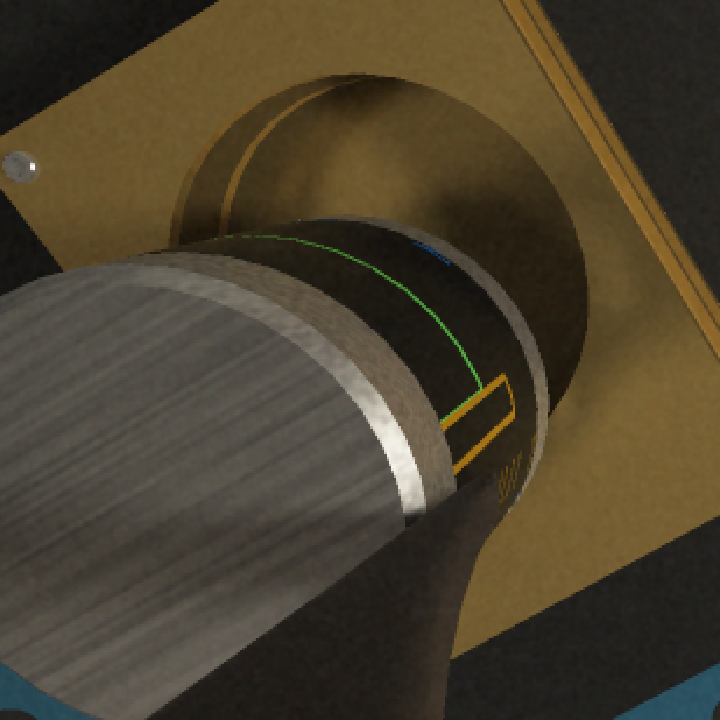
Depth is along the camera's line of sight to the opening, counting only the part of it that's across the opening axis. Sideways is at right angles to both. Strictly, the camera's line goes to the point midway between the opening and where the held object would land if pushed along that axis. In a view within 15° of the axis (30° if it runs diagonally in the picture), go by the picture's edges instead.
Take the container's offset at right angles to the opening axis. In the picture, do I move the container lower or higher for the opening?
Move it higher in the picture.

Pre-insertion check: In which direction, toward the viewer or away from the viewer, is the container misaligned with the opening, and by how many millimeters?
Away from the viewer, 10.0 mm
